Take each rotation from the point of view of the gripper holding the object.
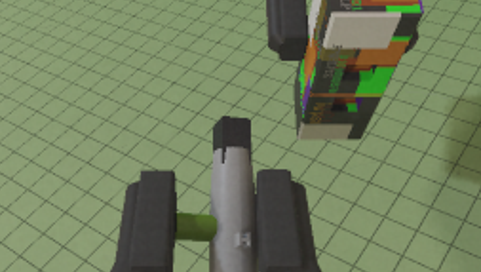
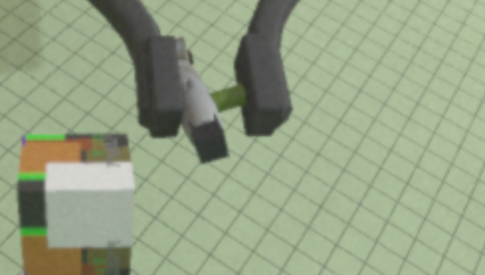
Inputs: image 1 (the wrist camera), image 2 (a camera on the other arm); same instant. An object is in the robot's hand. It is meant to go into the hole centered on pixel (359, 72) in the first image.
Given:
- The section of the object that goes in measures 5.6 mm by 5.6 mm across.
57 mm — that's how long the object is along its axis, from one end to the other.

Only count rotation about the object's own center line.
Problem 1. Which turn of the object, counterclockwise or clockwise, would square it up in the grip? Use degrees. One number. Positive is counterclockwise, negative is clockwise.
17
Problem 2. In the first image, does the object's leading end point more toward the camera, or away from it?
away
